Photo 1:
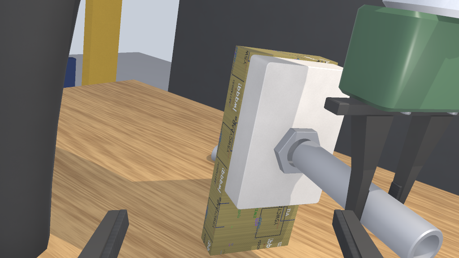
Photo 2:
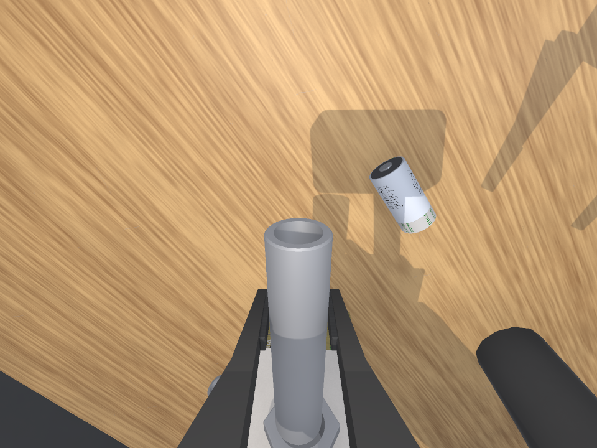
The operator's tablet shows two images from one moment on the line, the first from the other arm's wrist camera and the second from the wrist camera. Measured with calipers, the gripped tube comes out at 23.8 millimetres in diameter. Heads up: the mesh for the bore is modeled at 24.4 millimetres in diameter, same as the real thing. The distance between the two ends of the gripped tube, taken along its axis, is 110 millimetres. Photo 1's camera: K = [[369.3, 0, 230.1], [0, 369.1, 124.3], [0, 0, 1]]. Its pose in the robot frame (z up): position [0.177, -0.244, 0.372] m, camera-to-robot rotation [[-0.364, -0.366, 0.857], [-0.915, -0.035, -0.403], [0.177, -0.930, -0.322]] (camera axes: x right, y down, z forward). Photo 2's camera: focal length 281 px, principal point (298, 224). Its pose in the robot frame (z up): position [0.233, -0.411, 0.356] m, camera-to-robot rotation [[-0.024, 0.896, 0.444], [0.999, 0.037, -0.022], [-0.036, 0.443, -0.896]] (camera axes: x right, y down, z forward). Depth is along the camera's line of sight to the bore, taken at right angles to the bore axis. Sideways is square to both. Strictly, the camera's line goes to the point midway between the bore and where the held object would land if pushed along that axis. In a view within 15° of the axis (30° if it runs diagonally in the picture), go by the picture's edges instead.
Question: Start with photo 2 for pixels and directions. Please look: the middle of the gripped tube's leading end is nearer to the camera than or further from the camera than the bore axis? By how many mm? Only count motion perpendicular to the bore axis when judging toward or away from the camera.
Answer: 0.3 mm nearer
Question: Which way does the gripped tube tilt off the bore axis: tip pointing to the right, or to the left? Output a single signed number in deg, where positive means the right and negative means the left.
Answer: 0
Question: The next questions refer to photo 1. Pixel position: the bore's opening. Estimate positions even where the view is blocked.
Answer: (301, 153)
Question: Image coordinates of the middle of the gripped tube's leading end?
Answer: (305, 155)
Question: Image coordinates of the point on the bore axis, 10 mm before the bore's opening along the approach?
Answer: (308, 158)
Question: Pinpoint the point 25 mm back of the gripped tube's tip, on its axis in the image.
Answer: (325, 170)
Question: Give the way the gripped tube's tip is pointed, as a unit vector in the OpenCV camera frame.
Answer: [-0.39, -0.37, 0.85]
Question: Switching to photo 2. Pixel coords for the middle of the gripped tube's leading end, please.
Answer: (298, 418)
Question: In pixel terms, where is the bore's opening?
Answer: (301, 422)
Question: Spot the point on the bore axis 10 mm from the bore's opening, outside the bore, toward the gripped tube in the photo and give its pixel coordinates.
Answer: (301, 411)
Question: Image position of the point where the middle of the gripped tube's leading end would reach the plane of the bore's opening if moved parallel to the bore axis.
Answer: (298, 423)
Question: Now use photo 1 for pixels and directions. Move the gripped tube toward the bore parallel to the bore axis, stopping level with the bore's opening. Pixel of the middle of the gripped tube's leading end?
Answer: (302, 152)
